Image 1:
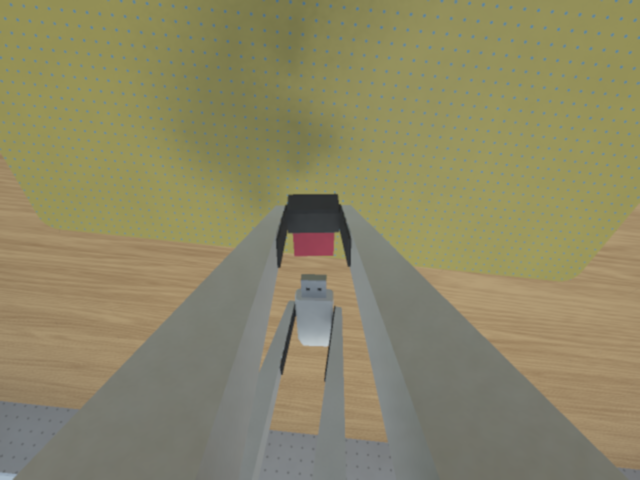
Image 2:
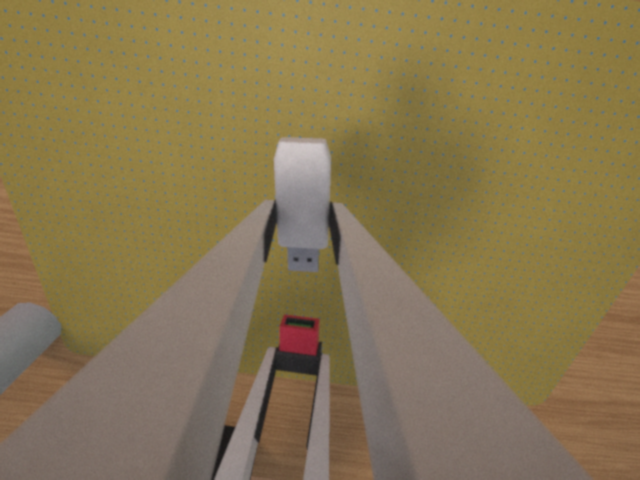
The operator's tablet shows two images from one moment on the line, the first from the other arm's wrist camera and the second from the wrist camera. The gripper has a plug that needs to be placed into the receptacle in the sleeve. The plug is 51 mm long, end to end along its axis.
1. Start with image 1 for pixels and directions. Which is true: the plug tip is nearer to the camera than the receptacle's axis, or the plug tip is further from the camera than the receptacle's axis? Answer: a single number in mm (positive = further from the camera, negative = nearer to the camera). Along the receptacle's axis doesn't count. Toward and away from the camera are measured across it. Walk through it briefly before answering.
Image 1: tip at (313,277), receptacle at (313,248)
Image 2: tip at (303,268), receptacle at (299,322)
Let g be the gap along the axis, d the offset away from image 1's camera, and s the offset to the right in image 1
s ≈ -0.2 mm
In image 1 it looks 13.2 mm out along the axis: 0.7 g - 0.71 d = 13.2
In image 2 it looks 21.0 mm out along the axis: 0.77 g + 0.62 d + 0.12 s = 21.0
Solving: g = 23.6 mm, d = 4.6 mm
=> 4.6
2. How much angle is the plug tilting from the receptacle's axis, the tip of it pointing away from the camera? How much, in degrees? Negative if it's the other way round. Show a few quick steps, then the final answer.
Tip at (313,277)
50 mm back along its center line: (315,340)
If it were straight, that would be at (314,333)
The difference has a component of 6.8 px nearer to the camera
At about 1.6 px/mm, that's 6.8 / 1.6 = 4.2 mm
Its back end leans asin(4.2 / 50) = 5° that way, so its tip points further from the camera
=> 5
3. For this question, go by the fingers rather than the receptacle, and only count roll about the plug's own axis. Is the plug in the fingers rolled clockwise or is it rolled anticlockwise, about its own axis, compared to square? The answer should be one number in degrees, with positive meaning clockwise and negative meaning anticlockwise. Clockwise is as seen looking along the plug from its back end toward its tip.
6
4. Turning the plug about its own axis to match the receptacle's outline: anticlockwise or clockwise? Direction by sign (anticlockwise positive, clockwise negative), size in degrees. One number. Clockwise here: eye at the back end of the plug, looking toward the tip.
-4
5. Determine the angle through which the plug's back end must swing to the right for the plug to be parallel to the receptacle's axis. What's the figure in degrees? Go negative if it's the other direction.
-1
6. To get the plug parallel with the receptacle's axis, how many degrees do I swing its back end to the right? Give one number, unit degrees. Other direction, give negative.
-1
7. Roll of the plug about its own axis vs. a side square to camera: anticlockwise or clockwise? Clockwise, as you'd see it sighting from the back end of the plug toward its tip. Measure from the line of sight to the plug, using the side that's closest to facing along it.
anticlockwise
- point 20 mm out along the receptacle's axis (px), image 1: (314,280)
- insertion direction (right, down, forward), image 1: [0.00, -0.72, -0.69]
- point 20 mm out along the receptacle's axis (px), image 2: (300,281)
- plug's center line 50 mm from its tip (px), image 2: (302,141)
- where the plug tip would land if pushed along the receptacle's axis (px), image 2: (302,315)
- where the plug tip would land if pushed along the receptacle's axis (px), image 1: (313,241)
